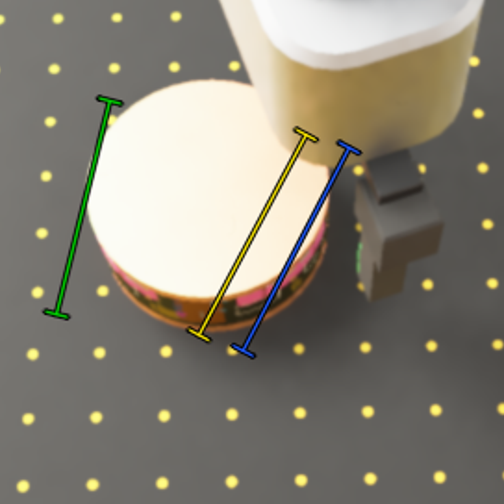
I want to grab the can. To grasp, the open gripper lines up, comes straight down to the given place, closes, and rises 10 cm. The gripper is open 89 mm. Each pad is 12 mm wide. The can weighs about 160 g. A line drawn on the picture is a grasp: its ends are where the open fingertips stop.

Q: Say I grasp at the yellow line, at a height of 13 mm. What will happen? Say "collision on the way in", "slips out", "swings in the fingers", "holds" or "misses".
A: holds
